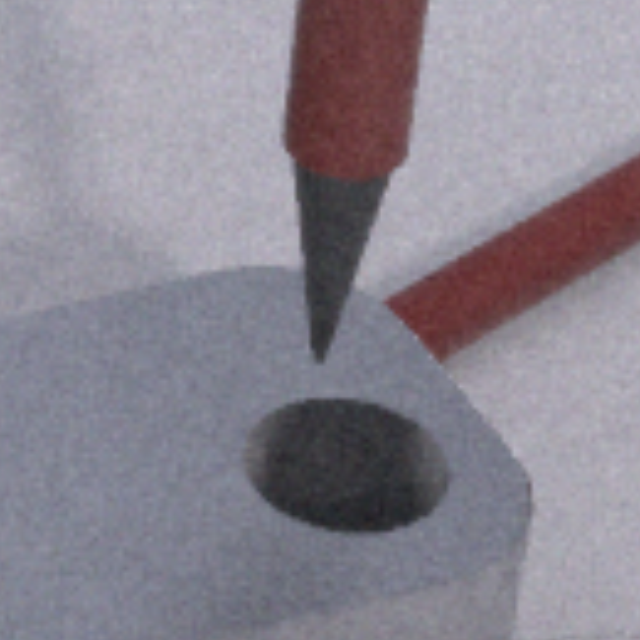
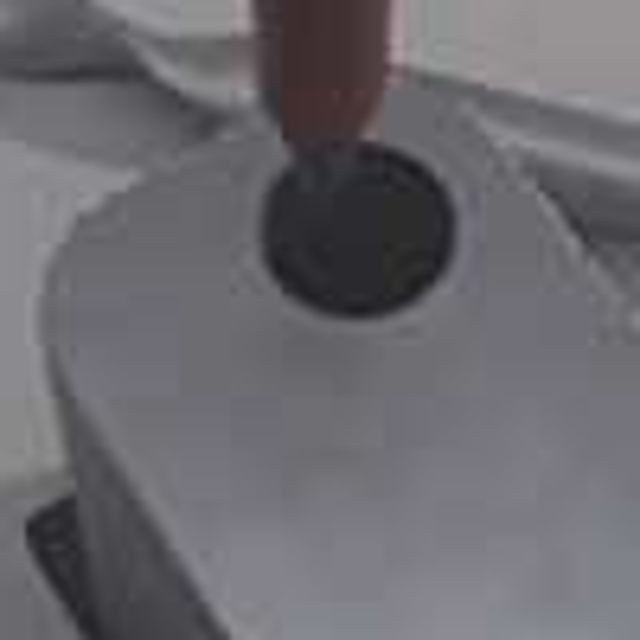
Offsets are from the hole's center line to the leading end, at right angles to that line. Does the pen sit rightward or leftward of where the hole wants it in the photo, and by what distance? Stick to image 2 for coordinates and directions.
Leftward, 2.6 mm
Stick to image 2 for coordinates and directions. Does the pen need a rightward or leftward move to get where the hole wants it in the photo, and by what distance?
Rightward, 2.6 mm
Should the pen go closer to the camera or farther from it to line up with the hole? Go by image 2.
Farther
